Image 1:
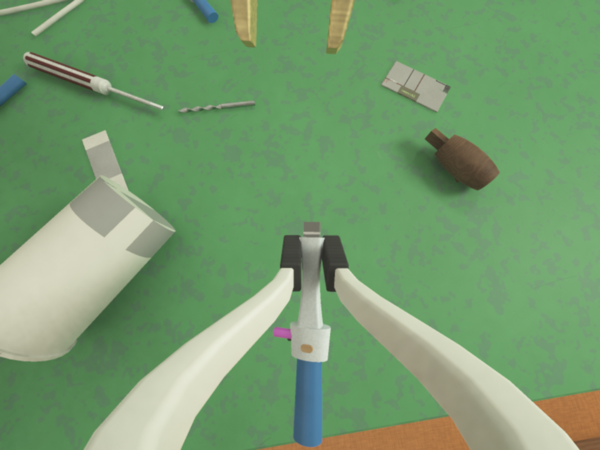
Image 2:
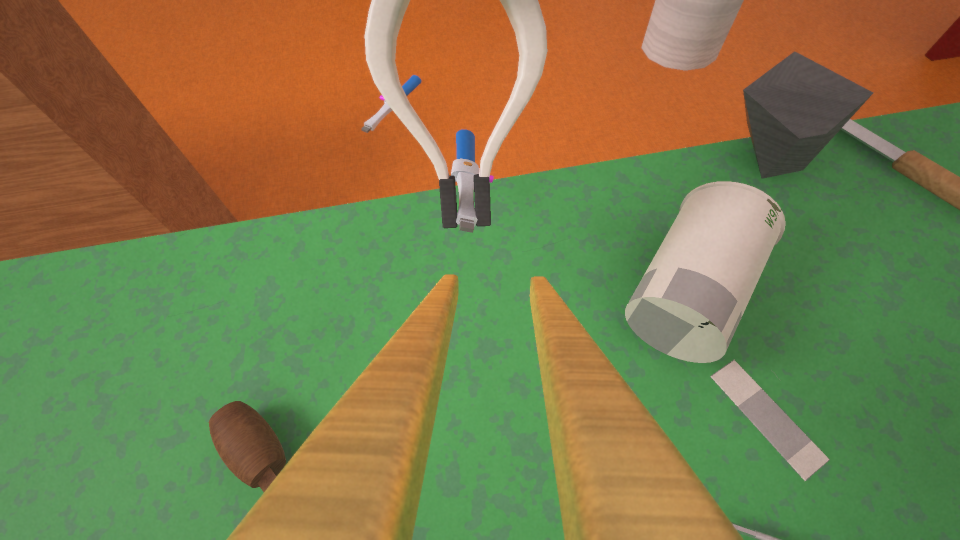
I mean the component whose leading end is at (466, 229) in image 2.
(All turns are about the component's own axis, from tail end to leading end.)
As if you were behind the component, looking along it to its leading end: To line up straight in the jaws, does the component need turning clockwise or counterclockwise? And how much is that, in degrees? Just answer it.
18° clockwise
